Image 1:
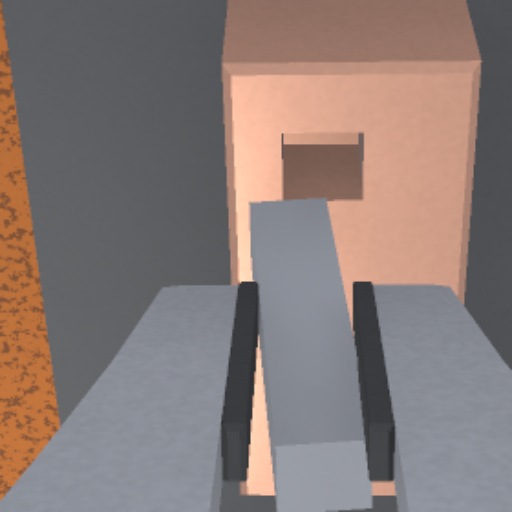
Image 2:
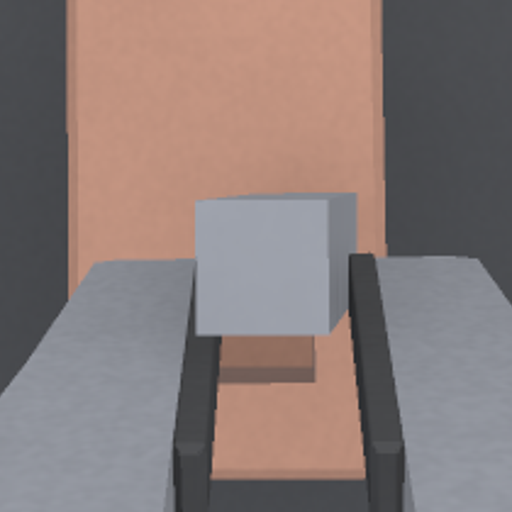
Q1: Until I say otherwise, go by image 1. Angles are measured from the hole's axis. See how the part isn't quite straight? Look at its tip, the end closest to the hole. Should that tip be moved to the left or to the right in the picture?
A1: Right
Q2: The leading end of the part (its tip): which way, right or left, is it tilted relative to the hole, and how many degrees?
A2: Left, 5°
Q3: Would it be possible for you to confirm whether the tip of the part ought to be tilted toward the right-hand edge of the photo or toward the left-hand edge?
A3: It ought to be tilted toward the right-hand edge.
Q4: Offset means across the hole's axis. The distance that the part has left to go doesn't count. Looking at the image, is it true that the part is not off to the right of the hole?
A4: Yes
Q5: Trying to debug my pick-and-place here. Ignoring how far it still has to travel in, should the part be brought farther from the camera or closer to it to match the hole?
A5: Closer
